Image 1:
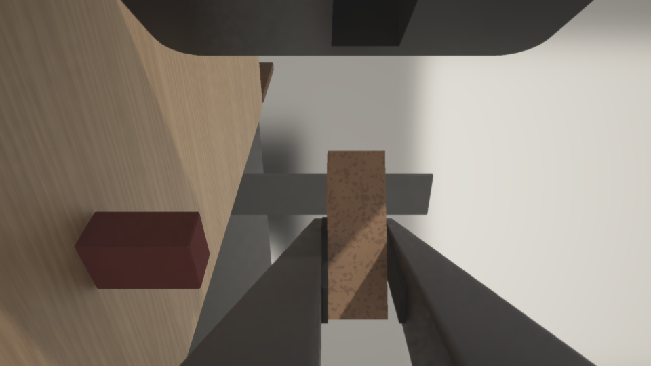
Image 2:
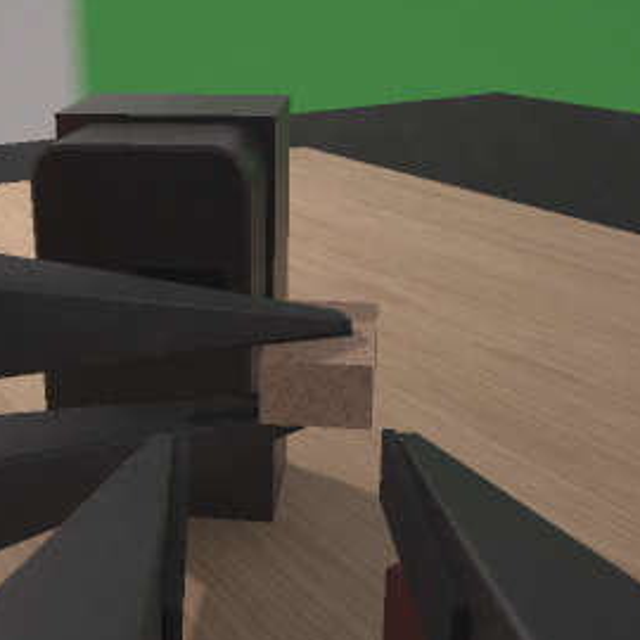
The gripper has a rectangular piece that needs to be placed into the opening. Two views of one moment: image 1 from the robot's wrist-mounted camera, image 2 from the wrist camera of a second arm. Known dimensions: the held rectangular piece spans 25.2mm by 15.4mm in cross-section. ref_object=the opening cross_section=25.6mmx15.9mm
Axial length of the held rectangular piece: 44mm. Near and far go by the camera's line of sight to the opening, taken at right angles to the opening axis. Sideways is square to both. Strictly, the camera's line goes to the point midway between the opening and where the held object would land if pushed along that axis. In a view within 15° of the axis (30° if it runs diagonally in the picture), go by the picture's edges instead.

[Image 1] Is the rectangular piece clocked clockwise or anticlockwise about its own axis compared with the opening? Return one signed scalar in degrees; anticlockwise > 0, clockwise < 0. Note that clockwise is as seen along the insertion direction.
0
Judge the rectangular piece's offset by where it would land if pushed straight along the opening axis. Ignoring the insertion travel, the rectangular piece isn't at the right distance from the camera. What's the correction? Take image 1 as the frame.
Bring it closer to the camera.
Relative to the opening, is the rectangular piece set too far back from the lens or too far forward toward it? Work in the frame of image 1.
Too far back from the lens, 42.8 mm.
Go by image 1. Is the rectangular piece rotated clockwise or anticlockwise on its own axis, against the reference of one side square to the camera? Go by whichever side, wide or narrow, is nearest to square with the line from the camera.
clockwise
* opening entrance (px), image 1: (371, 19)
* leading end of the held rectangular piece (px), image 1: (353, 158)
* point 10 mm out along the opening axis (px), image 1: (371, 66)
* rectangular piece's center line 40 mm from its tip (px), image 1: (354, 296)
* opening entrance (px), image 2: (181, 294)
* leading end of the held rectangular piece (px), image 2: (328, 329)
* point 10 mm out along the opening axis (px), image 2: (174, 305)
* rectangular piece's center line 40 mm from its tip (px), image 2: (316, 388)
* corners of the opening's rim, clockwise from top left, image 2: (136, 266), (225, 269), (225, 322), (138, 319)
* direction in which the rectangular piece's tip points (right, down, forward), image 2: [0.16, -0.34, 0.93]
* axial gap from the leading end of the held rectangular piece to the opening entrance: 21.4 mm
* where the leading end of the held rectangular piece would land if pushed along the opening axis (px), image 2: (332, 303)
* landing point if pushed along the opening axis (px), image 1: (352, 88)
